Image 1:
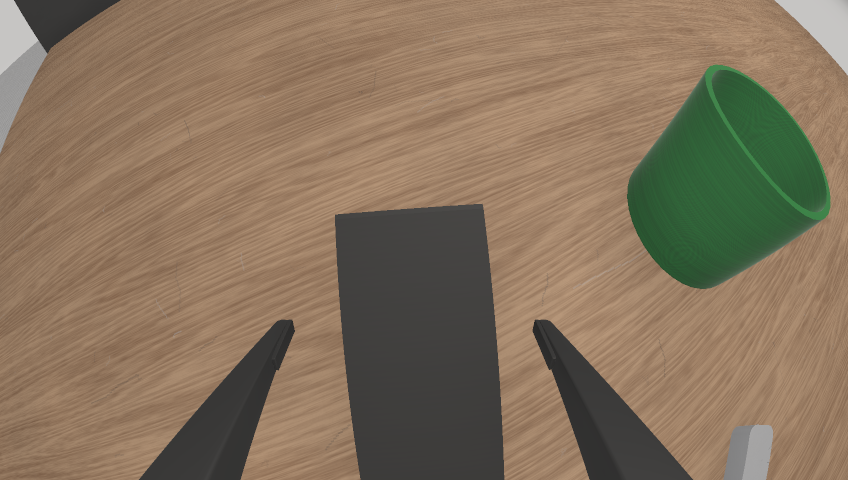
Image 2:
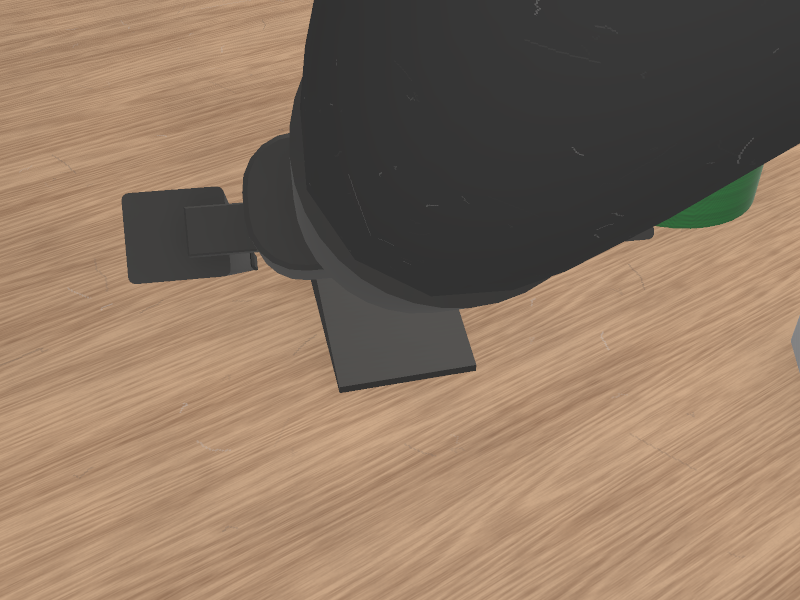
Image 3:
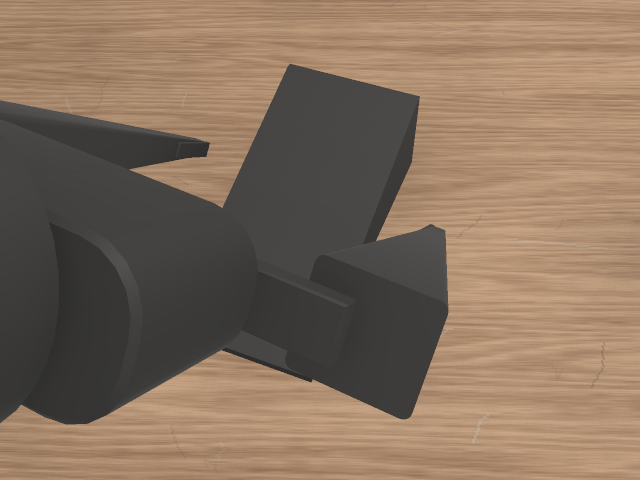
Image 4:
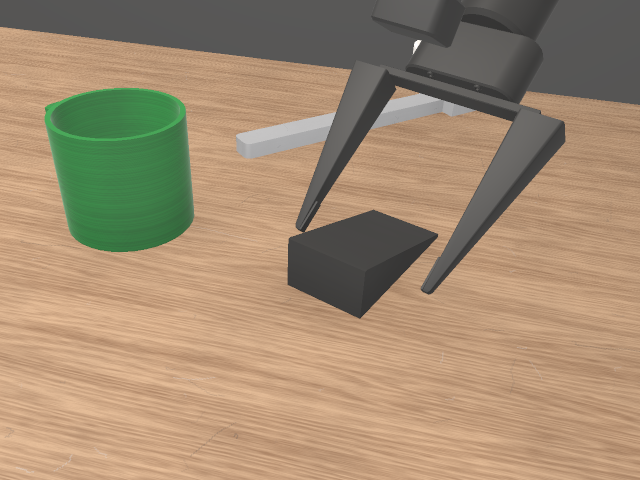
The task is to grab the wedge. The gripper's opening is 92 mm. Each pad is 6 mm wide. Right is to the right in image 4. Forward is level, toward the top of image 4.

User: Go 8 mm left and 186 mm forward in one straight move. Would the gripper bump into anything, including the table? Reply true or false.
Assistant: true
